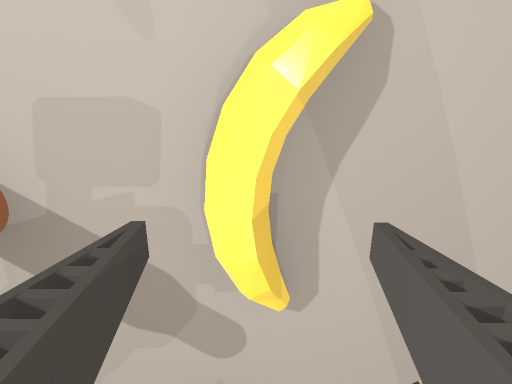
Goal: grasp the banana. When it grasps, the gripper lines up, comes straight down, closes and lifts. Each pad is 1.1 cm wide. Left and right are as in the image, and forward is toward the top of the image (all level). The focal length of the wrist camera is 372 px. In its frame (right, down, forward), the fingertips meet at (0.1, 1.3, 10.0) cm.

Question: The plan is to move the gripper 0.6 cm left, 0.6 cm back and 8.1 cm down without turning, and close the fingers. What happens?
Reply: It's held firmly, and lifts cleanly.

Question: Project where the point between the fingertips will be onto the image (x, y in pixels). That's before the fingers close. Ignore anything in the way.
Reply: (245, 169)

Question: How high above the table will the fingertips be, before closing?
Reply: 1.1 cm

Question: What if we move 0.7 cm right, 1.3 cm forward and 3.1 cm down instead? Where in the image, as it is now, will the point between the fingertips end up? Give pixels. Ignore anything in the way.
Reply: (280, 161)

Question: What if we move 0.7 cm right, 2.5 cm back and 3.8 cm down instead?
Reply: (278, 249)

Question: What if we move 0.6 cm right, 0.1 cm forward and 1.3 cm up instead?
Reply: (283, 265)

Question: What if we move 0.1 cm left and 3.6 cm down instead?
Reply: (255, 191)

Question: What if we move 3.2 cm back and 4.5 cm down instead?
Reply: (258, 256)

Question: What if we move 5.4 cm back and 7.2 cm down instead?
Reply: (259, 267)
